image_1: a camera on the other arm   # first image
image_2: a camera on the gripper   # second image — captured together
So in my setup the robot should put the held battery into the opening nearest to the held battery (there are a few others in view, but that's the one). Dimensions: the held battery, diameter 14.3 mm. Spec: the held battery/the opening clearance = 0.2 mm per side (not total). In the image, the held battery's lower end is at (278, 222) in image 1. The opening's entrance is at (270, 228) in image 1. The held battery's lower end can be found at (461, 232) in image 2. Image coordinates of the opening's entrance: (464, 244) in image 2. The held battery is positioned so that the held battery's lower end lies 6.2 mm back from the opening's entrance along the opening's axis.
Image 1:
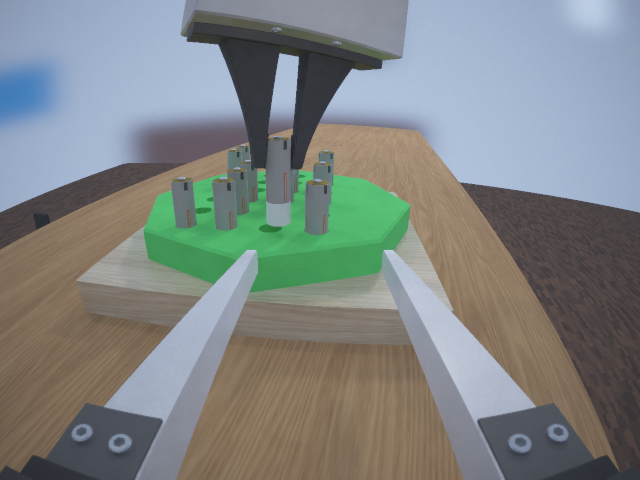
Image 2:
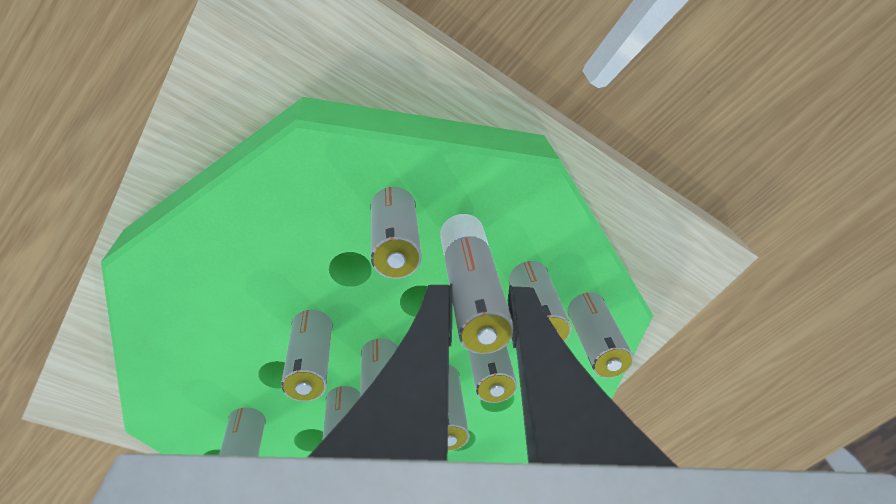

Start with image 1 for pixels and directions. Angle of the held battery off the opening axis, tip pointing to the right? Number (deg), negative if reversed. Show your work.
Tip at (278, 222)
50 mm back along its center line: (277, 138)
If it were straight, that would be at (277, 138)
The difference has a component of 0.0 px to the left
At about 1.81 px/mm, that's 0.0 / 1.81 = 0.0 mm
Its back end leans asin(0.0 / 50) = 0° that way
Final answer: 0

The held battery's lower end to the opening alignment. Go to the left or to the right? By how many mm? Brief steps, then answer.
Tip at (278, 222), opening at (270, 228)
Gap along the axis ≈ 6.2 mm
Pushed straight in, it lands at (278, 232)
Its miss has a component of 8.4 px to the right
Scale that way ≈ 1.63 px/mm
Offset = 8.4 / 1.63 = 5.2 mm
Final answer: left, 5.2 mm

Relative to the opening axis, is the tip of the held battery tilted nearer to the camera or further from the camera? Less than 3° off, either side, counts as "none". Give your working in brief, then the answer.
If it were straight, the held battery would be seen about 69° from end-on
It's seen about 69° from end-on
Its back end leans 69 - 69 = 0°
Final answer: none

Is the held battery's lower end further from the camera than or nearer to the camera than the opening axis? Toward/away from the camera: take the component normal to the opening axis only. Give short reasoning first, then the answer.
Image 1: tip at (278, 222), opening at (270, 228)
Image 2: tip at (461, 232), opening at (464, 244)
Let g be the gap along the axis, d the offset away from image 1's camera, and s the offset to the right in image 1
s ≈ 5.2 mm
In image 1 it looks 3.1 mm out along the axis: 0.93 g + 0.37 d = 3.1
In image 2 it looks 0.0 mm across the axis (right is positive): -0.58 d - 0.82 s = 0.0
Solving: g = 6.3 mm, d = -7.4 mm
Final answer: nearer

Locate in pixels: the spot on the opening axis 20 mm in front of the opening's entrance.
(269, 197)

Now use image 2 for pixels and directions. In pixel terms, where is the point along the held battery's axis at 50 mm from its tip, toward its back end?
(486, 334)

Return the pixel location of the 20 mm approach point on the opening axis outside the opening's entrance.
(473, 278)

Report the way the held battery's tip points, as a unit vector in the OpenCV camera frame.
[-0.11, -0.55, 0.83]

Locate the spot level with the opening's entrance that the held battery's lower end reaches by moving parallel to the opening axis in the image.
(459, 222)
